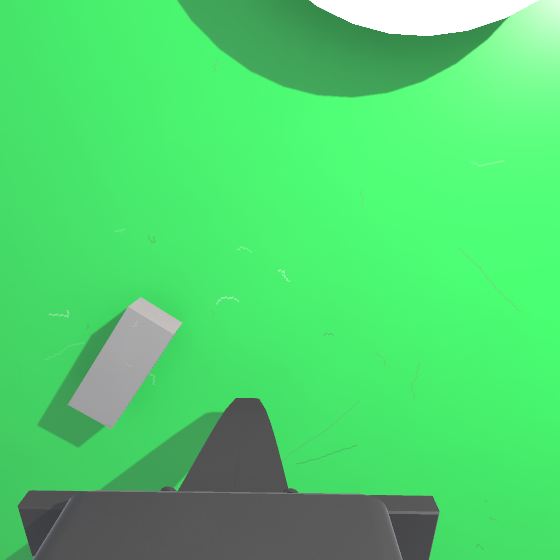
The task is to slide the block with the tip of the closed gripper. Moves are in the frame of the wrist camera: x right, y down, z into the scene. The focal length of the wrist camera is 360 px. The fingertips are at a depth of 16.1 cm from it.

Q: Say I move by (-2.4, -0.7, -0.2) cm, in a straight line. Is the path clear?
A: Yes
